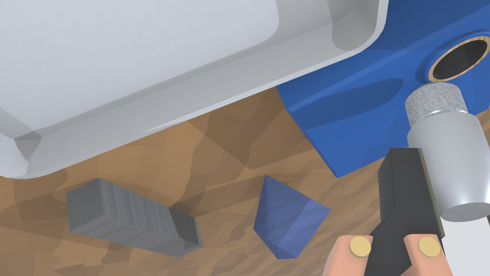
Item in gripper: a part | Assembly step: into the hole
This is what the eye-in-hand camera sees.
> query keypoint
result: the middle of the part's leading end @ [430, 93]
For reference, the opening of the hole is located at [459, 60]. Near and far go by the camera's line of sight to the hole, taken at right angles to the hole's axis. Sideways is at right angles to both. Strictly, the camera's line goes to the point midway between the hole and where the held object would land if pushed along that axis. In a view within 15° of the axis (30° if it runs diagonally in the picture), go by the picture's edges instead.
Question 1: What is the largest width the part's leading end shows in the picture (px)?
39 px

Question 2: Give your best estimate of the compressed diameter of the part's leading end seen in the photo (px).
21 px

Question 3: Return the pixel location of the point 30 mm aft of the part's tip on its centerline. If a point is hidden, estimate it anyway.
[458, 182]

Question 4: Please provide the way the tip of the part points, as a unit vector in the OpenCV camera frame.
[0.01, -0.83, 0.55]

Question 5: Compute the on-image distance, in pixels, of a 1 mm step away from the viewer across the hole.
1.5

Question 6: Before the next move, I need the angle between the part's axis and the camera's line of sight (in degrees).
54°

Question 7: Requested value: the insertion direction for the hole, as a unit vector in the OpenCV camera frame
[-0.30, -0.82, 0.49]

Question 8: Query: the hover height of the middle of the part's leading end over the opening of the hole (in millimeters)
3 mm

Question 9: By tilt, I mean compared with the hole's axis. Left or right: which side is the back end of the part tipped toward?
Left

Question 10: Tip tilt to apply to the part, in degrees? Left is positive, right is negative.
+12°

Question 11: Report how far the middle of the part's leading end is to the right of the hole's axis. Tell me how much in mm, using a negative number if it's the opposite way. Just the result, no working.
-11

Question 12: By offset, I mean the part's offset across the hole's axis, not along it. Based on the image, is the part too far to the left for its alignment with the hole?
Yes

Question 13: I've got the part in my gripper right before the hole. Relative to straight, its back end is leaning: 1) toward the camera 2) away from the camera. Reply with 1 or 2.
1

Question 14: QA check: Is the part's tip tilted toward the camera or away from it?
The tip is tilted 14° away from the camera.

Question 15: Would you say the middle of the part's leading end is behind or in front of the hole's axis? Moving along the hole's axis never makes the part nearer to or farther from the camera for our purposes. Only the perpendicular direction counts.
Behind

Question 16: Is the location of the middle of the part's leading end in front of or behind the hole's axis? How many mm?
Behind, 2 mm
